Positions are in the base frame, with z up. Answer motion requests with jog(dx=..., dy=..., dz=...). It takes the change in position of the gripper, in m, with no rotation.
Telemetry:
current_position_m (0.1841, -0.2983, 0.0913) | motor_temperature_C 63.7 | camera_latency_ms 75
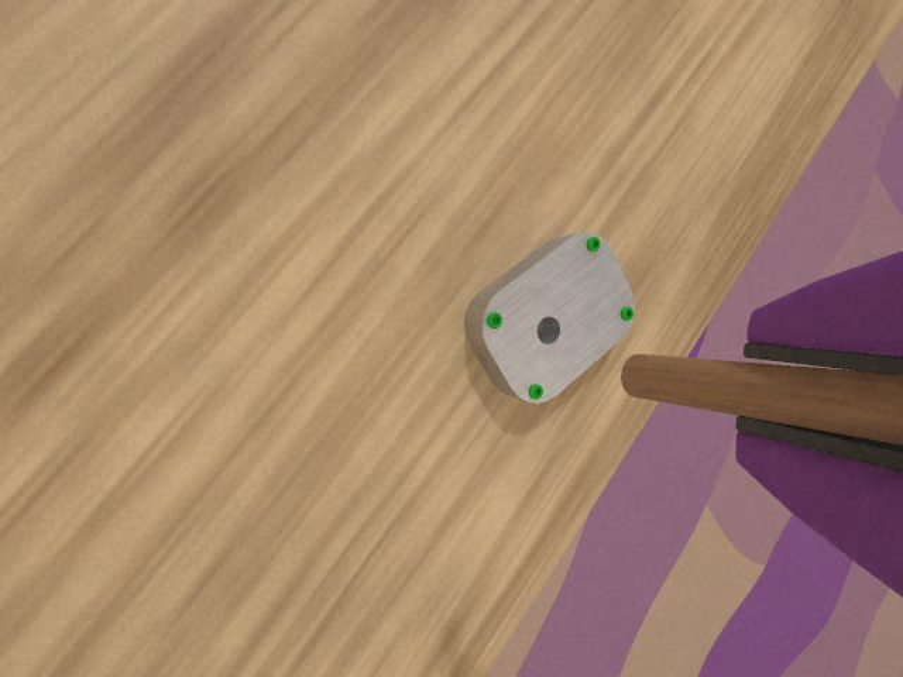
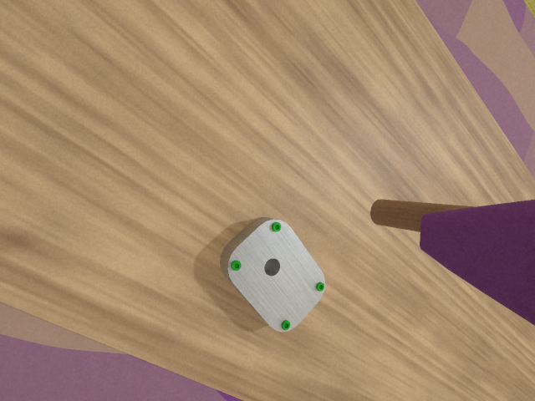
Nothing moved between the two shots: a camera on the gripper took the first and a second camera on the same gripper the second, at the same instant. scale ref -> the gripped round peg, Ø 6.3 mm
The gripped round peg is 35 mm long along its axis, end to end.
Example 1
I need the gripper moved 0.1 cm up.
jog(dx=0.0000, dy=0.0000, dz=0.0010)
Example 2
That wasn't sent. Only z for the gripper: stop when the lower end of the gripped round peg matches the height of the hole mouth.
jog(dx=0.0000, dy=0.0000, dz=-0.0641)
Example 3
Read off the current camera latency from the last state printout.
75 ms
